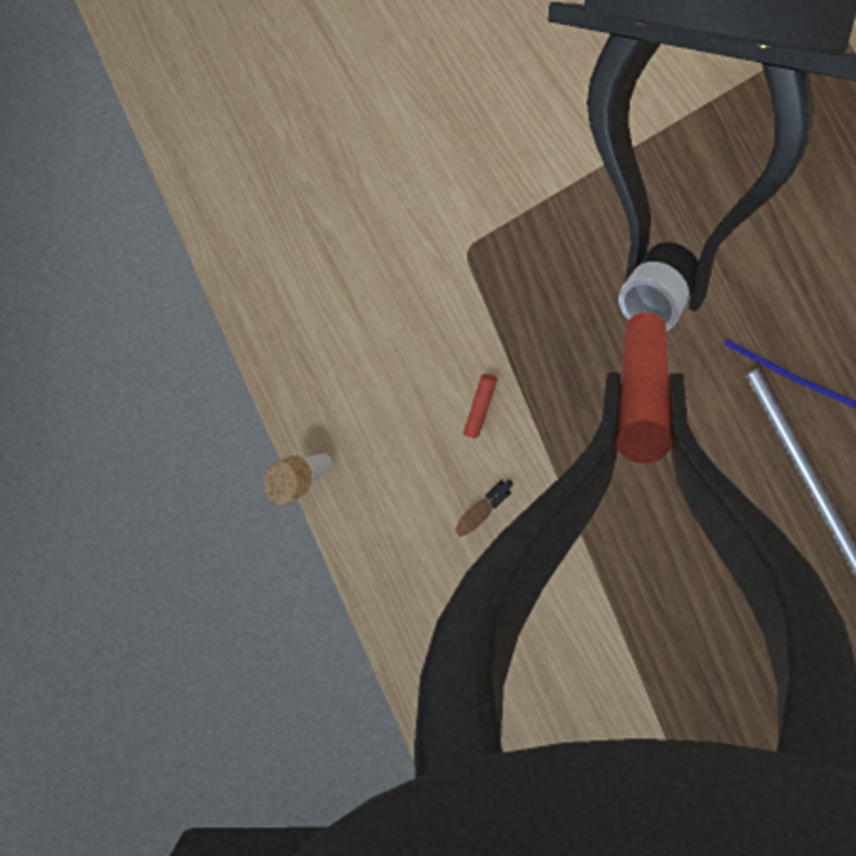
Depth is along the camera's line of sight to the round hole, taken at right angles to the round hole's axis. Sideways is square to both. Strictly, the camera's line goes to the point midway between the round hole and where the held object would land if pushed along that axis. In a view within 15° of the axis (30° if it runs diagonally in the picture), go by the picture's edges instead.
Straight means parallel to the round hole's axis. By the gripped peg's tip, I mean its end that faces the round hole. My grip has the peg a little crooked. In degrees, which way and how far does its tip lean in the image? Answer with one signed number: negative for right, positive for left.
16.6°
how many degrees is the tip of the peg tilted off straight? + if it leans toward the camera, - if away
-13.7°
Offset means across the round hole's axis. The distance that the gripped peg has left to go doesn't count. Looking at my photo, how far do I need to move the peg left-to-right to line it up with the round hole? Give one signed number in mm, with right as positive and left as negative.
-3.1 mm
